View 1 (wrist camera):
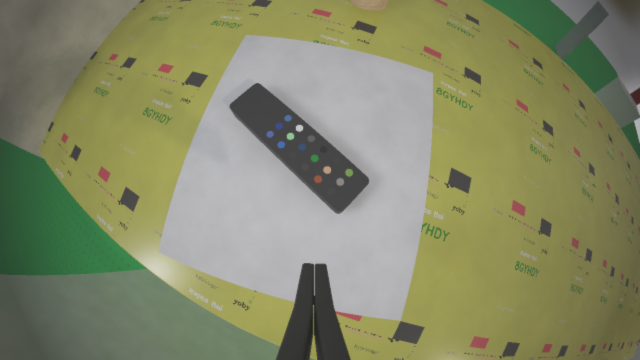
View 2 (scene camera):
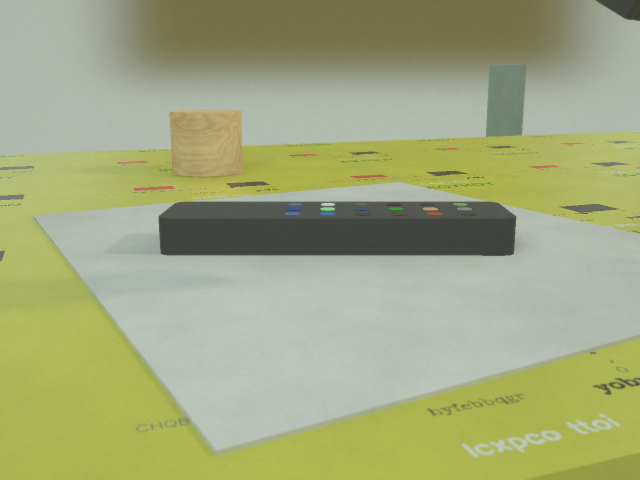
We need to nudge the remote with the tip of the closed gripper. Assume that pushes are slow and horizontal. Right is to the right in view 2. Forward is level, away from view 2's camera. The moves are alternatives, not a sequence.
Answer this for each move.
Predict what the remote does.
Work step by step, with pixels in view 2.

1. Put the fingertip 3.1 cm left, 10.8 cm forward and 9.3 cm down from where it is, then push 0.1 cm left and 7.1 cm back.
Center of mass: (336, 227)
Path: (449, 212) to (477, 244)
Looking along the push, its line passes 6.0 cm left of the center of mass.
Pushing on the left turns it clockwise.
Answer: It slides, and turns clockwise by about 35° (seen from above).

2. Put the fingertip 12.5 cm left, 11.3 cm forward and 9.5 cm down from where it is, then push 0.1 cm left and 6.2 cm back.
Center of mass: (336, 227)
Path: (273, 214) to (261, 241)
Looking along the push, its line passes 3.4 cm right of the center of mass.
Pushing on the right turns it counterclockwise.
Answer: It slides, and turns counterclockwise by about 35° (seen from above).
